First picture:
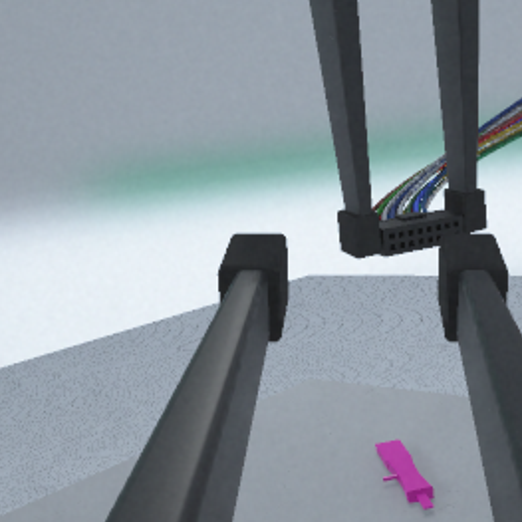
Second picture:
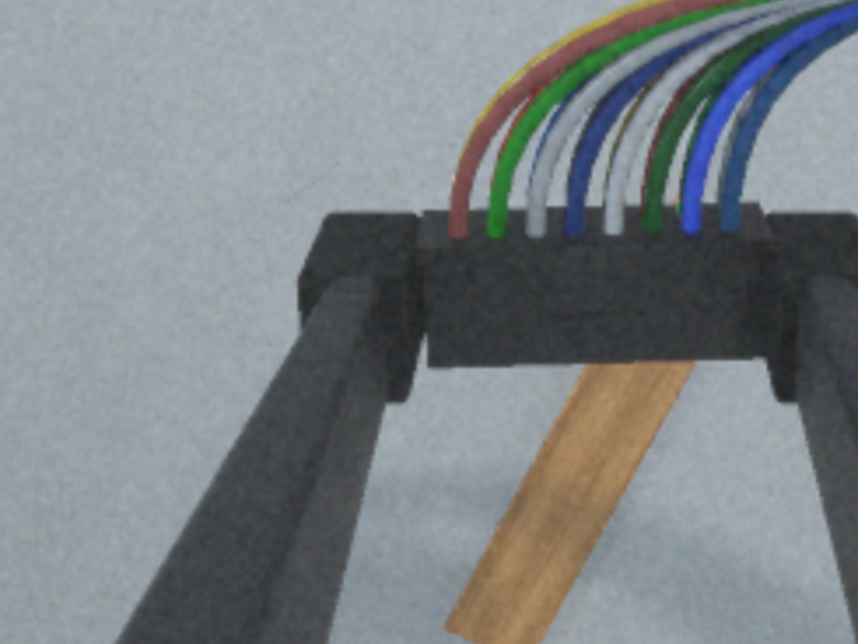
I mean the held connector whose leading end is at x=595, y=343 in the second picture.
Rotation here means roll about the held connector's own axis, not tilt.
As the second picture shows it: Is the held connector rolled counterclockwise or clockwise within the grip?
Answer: counterclockwise
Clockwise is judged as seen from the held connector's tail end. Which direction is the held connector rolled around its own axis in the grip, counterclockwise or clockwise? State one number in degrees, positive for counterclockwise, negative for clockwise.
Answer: 2
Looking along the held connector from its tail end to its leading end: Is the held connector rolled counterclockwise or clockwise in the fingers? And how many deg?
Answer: 2° counterclockwise
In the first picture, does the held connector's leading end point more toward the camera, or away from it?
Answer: toward
